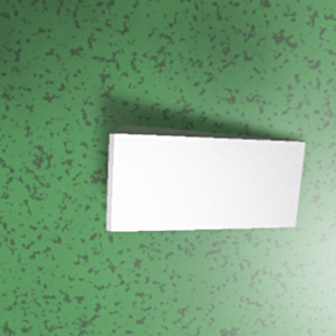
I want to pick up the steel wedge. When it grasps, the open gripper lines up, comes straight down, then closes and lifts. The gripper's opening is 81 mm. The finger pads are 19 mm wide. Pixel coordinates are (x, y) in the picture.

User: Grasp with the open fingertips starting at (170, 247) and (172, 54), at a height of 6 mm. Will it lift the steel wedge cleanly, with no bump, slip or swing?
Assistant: Yes
